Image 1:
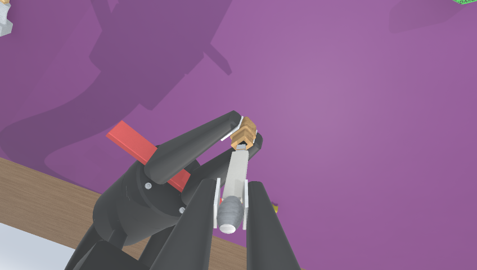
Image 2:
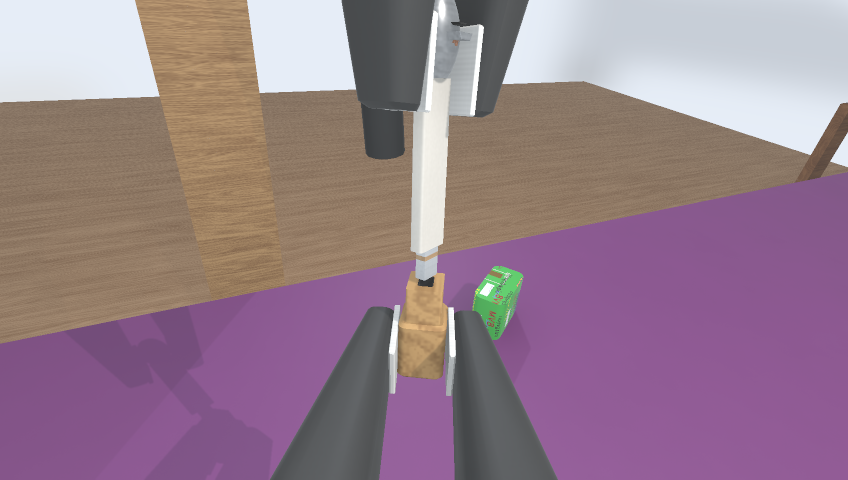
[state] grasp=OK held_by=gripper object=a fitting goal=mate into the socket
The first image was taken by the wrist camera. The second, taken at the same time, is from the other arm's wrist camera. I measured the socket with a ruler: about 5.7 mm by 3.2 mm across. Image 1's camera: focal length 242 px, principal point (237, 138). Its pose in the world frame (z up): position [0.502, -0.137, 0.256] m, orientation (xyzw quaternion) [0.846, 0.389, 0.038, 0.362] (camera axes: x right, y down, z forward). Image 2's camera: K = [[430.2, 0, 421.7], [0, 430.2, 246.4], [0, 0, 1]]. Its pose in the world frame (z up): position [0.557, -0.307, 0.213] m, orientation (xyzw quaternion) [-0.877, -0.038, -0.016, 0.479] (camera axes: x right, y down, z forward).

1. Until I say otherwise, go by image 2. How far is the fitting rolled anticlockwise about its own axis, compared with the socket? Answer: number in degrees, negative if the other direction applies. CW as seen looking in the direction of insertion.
-31
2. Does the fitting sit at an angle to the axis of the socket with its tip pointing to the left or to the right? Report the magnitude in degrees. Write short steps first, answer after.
Tip at (426, 275)
50 mm back along its center line: (434, 51)
If it were straight, that would be at (438, 51)
The difference has a component of 4.8 px to the left
At about 4.92 px/mm, that's 4.8 / 4.92 = 1.0 mm
Its tail end leans asin(1.0 / 50) = 1° that way, so its tip points to the right
Answer: 1 degree right
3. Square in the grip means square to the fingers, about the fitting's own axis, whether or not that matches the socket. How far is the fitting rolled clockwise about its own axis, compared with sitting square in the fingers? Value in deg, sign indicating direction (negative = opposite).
-13
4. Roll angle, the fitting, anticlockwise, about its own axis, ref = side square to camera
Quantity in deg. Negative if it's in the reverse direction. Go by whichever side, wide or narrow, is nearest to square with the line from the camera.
-35
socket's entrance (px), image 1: (241, 145)
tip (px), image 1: (241, 146)
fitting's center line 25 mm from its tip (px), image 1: (237, 172)
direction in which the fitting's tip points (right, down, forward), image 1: [0.11, -0.51, 0.85]
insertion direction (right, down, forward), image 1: [0.08, -0.52, 0.85]
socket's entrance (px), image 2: (426, 281)
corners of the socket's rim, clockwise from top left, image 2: (420, 275), (433, 276), (431, 286), (418, 285)
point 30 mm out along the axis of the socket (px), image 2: (433, 157)
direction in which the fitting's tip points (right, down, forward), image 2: [-0.03, 0.93, 0.36]
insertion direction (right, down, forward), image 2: [-0.05, 0.94, 0.35]
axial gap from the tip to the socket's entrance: 1.4 mm
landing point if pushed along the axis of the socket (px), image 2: (425, 281)
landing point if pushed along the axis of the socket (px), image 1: (241, 145)
